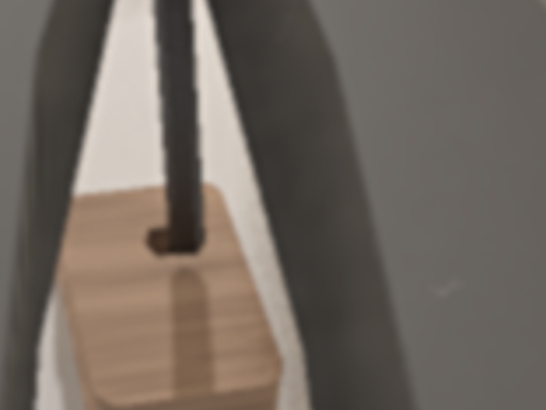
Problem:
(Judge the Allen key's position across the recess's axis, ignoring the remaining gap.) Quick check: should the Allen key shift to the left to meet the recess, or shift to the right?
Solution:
It should shift to the left.
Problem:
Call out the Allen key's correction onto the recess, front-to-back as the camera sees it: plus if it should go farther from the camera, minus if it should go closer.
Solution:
+1.8 mm
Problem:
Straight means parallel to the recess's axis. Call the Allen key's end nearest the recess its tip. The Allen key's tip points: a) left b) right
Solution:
b
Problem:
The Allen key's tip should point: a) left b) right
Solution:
a
